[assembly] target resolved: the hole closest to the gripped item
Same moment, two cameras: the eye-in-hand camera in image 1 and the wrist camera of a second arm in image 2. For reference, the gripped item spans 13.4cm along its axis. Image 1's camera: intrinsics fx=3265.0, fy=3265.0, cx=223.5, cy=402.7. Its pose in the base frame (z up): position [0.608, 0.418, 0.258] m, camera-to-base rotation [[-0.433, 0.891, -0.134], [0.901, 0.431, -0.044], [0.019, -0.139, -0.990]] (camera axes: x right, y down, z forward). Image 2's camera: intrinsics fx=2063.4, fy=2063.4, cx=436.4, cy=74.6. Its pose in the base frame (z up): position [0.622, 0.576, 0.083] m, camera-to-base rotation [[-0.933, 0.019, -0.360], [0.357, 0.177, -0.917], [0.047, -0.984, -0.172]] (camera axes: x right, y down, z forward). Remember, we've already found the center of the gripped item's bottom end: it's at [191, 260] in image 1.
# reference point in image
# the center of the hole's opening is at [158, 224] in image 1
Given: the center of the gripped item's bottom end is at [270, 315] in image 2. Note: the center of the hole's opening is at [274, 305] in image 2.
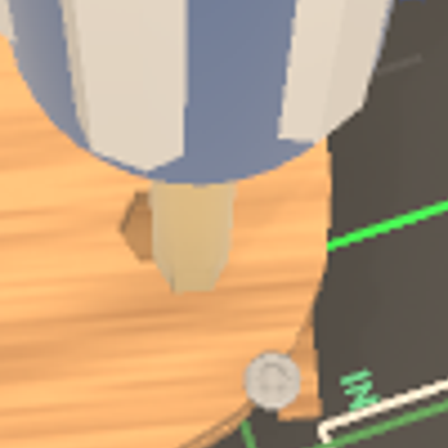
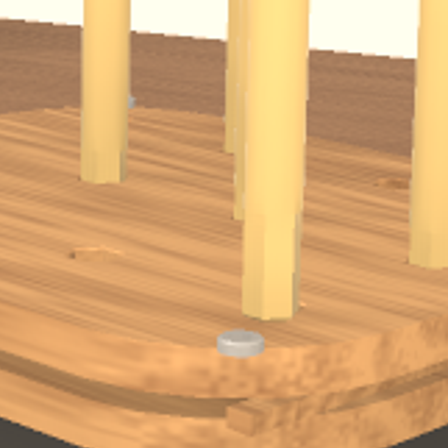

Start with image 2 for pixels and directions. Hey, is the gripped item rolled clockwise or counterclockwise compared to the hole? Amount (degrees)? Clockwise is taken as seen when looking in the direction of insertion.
2.6° clockwise
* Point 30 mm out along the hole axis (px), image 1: [158, 131]
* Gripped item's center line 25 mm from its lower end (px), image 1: [192, 189]
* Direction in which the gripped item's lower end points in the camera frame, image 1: [-0.01, 0.14, 0.99]
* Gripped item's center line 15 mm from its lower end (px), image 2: [275, 154]
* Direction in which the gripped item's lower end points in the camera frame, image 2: [-0.04, 0.98, 0.17]
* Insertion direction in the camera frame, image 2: [-0.05, 0.98, 0.17]
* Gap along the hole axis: 0.2 mm
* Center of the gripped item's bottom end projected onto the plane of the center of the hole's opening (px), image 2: [270, 316]
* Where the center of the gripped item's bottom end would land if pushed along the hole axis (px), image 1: [191, 260]
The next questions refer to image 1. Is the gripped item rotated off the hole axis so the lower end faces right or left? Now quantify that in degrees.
0.3° right
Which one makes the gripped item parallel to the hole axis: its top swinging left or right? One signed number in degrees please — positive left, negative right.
-0.3
